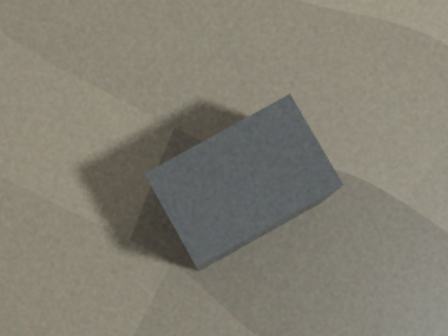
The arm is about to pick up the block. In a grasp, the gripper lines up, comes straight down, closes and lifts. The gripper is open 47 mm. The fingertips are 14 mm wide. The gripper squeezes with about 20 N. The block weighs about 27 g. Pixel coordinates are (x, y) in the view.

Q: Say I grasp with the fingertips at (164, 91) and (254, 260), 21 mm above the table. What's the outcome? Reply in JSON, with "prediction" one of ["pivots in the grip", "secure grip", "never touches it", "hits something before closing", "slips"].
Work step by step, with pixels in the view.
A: Way in: clear.
The fingers overlap it by 12 mm from their tips.
Width at the pads: 24 mm
Once gripped, the pads press on it head-on.
Weight: about 27 g
Center of mass: (241, 189), 5 mm horizontally from the middle of where it's gripped
The pads can hold that.
Answer: {"prediction": "secure grip"}
